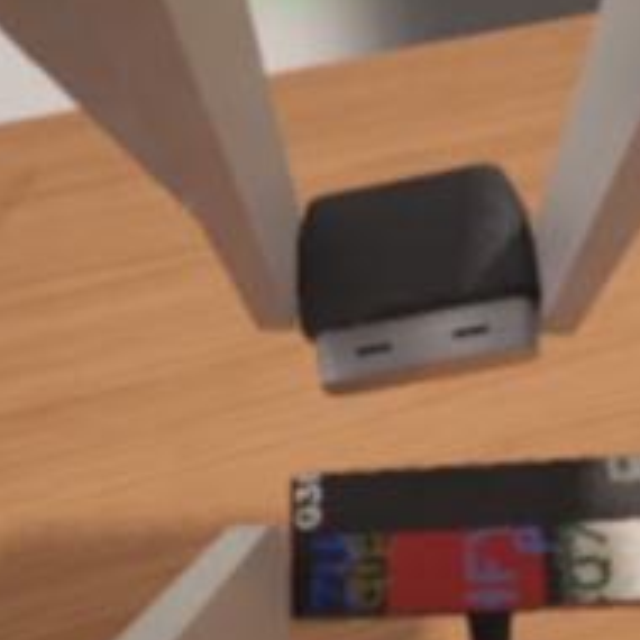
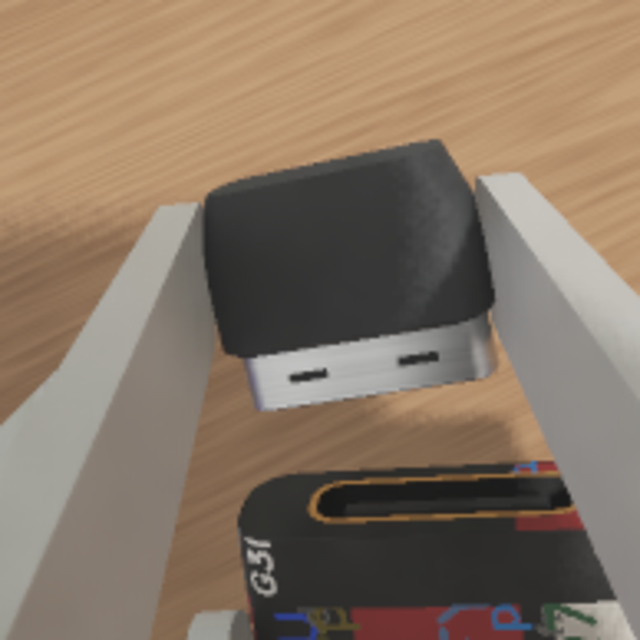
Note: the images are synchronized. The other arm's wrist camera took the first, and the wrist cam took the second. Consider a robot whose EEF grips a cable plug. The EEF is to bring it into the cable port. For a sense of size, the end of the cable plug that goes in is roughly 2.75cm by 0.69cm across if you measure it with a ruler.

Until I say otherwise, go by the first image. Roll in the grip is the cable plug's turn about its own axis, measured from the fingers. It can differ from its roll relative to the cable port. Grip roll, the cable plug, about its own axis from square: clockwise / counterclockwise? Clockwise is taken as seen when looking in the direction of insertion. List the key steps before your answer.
Across its leading end, its midline runs from x=323, y=393 to x=541, y=353
Square in the fingers, that would run from x=318, y=386 to x=541, y=360
So it's rolled about 12° clockwise
=> clockwise

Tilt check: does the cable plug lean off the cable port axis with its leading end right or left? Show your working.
Leading end at x=431, y=373
20 mm back along its center line: x=411, y=226
If it were straight, that would be at x=426, y=221
The difference has a component of 15.0 px left
At about 7.79 px/mm, that's 15.0 / 7.79 = 1.9 mm
Its back end leans asin(1.9 / 20) = 5° that way, so its leading end points right
=> right

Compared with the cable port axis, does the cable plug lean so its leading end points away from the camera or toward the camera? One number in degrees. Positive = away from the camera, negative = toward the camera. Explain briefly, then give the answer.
Leading end at x=431, y=373
20 mm back along its center line: x=411, y=226
If it were straight, that would be at x=426, y=221
The difference has a component of 3.3 px away from the camera
At about 2.95 px/mm, that's 3.3 / 2.95 = 1.1 mm
Its back end leans asin(1.1 / 20) = 3° that way, so its leading end points toward the camera
=> -3

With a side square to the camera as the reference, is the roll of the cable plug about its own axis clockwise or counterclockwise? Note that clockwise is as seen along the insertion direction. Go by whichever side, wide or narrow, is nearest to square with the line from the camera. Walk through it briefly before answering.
Across its leading end, its midline runs from x=323, y=393 to x=541, y=353
Square to the camera, that would run from x=319, y=388 to x=541, y=358
So it's rolled about 9° clockwise
=> clockwise

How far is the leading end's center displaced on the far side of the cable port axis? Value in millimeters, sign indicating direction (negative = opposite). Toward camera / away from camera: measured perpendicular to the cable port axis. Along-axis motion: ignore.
0.5

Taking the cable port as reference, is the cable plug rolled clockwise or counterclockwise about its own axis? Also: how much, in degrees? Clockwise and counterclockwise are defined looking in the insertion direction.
clockwise, 3 degrees
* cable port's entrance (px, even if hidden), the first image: x=483, y=473
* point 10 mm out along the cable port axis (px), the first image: x=479, y=391
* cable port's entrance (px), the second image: x=444, y=497
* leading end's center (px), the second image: x=374, y=385
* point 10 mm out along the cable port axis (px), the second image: x=431, y=406
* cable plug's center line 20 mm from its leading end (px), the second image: x=331, y=204
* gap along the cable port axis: 12.7 mm
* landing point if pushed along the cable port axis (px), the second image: x=391, y=499
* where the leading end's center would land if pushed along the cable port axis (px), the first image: x=434, y=476

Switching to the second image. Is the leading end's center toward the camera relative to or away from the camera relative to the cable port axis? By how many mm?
away, 0.7 mm
